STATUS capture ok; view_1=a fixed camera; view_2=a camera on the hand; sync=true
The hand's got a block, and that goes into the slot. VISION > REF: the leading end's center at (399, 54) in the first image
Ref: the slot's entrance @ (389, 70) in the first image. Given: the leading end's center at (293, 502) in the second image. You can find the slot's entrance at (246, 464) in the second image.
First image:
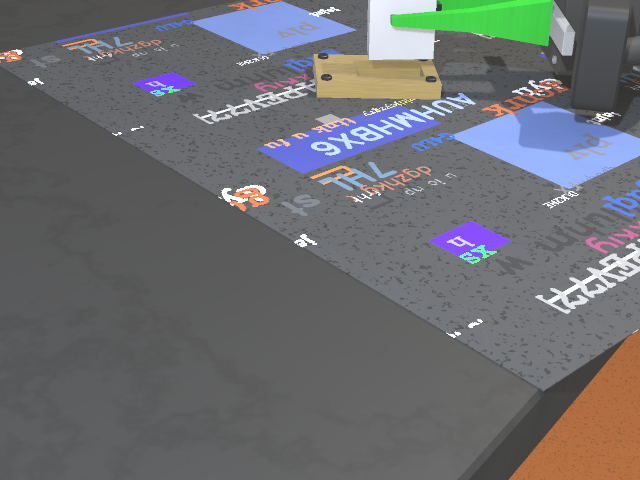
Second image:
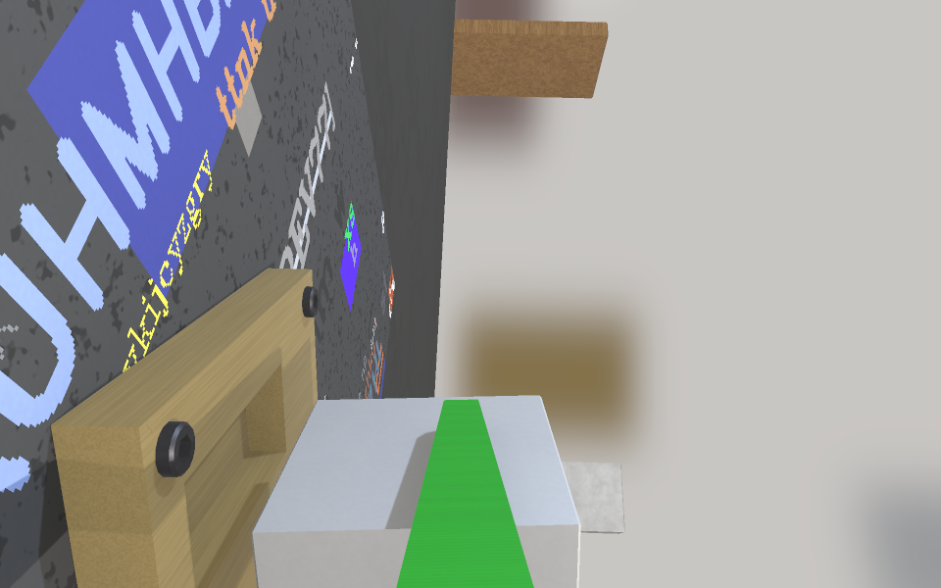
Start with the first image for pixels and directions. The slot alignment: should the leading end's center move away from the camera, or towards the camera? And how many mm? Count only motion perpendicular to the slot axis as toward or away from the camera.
Towards, 3.4 mm

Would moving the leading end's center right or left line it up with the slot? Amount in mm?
Left, 5.3 mm

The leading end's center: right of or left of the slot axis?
Right

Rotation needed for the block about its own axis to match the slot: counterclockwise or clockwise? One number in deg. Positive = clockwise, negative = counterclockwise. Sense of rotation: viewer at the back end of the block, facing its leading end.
-1

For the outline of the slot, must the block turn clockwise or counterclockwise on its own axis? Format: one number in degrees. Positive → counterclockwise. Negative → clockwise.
1

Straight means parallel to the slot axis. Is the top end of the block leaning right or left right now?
Left

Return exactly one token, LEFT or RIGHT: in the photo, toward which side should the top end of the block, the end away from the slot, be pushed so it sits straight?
RIGHT

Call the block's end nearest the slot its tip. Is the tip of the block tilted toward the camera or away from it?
away

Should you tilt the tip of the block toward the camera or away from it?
toward
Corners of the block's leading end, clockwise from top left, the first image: (366, 50), (429, 49), (433, 59), (368, 60)
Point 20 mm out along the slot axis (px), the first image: (391, 37)
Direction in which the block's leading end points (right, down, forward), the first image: [0.00, 0.85, 0.53]
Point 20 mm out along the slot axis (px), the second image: (375, 468)
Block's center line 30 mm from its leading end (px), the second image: (497, 497)
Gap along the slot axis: 8.9 mm
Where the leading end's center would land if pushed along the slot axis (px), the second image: (233, 500)
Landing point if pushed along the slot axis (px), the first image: (398, 69)

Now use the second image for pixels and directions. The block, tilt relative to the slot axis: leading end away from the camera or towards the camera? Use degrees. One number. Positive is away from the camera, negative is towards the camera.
-1

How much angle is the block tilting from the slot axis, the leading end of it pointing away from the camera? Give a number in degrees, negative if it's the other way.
-1
